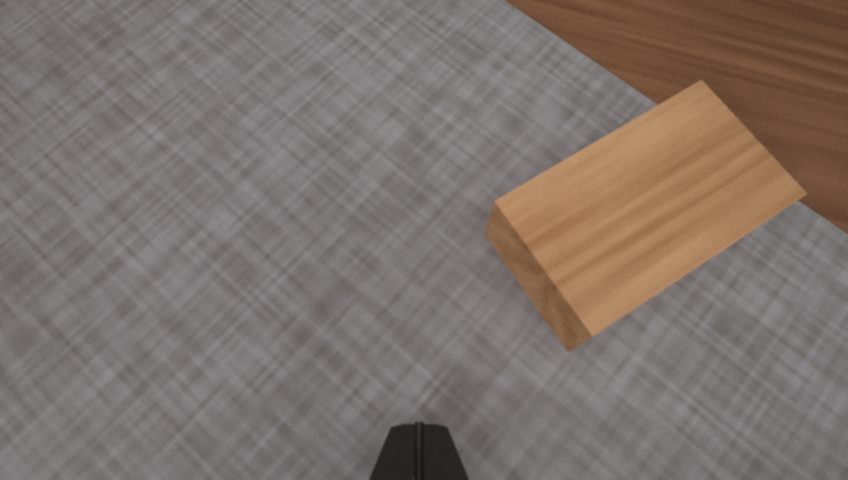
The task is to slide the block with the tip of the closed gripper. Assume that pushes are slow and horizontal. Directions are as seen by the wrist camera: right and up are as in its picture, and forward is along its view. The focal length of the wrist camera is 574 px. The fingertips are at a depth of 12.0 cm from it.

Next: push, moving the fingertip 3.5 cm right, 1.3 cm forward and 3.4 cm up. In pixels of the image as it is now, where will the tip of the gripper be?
[569, 268]

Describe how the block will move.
It slides along with almost no turn.
